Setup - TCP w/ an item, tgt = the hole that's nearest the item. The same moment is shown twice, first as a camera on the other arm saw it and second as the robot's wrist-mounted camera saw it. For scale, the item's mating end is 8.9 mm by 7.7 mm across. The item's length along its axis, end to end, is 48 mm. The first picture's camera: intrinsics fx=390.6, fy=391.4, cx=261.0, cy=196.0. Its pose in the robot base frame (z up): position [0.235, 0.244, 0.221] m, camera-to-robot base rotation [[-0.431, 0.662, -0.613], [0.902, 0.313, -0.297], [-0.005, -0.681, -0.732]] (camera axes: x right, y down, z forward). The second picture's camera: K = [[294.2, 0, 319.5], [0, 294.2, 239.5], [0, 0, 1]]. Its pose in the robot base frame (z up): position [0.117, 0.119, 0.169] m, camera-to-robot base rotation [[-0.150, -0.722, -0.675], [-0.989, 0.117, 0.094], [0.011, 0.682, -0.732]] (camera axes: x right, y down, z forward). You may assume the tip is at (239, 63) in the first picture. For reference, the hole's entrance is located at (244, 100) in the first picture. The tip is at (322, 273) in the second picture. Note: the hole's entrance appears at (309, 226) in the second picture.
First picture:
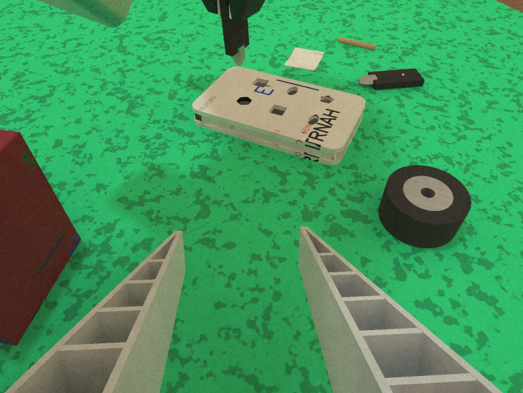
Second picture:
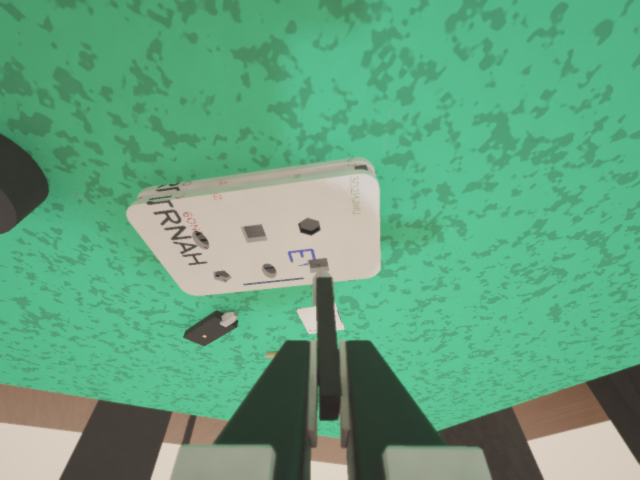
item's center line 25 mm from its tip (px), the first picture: (235, 25)
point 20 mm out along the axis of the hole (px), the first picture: (243, 73)
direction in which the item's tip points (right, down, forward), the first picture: [0.05, 0.67, 0.74]
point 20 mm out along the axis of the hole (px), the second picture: (308, 260)
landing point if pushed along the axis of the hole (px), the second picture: (321, 232)
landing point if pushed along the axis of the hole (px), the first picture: (240, 96)
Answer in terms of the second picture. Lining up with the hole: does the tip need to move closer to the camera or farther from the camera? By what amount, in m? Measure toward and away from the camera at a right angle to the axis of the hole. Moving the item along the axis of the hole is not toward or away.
closer, 0.0030 m
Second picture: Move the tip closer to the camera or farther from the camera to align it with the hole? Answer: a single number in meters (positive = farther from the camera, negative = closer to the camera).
-0.0030
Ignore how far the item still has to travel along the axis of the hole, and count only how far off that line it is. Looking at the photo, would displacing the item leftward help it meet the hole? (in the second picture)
Yes
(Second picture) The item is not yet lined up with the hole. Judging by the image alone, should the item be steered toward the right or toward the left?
Toward the left
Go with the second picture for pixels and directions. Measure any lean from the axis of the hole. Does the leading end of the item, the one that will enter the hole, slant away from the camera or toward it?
away
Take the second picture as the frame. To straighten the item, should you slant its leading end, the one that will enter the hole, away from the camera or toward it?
toward
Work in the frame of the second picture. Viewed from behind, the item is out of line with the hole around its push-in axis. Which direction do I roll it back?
Counterclockwise
